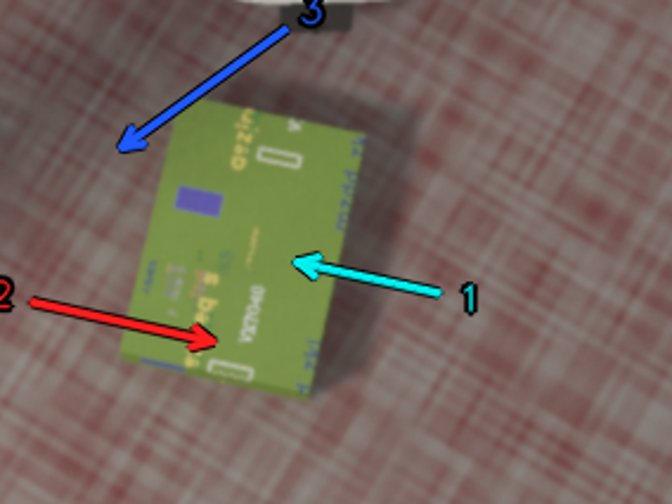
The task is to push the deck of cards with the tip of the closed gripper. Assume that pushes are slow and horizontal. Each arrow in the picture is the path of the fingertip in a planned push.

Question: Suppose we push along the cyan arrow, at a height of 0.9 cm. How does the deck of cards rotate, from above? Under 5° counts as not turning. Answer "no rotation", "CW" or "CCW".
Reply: no rotation

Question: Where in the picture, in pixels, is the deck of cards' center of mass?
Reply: (244, 247)
